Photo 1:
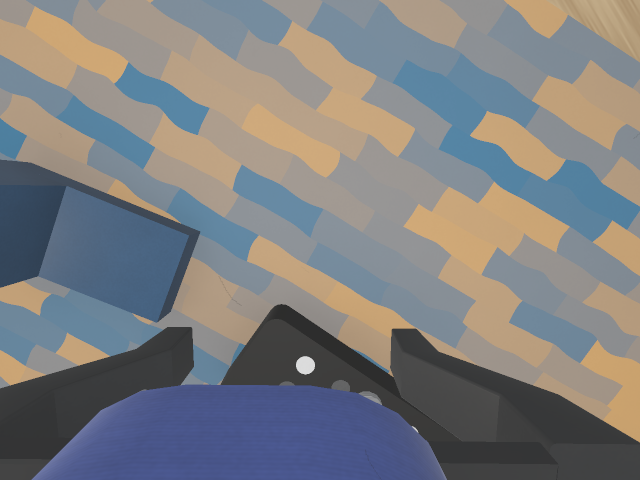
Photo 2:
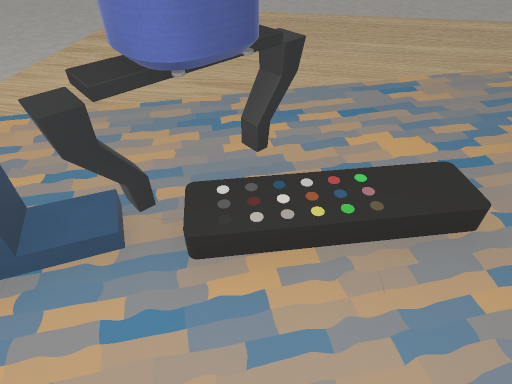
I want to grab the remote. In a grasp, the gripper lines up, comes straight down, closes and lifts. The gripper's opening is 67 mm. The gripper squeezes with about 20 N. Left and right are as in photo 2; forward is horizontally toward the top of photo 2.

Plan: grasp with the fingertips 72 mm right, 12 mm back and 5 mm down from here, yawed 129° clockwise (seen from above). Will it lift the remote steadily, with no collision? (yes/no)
no
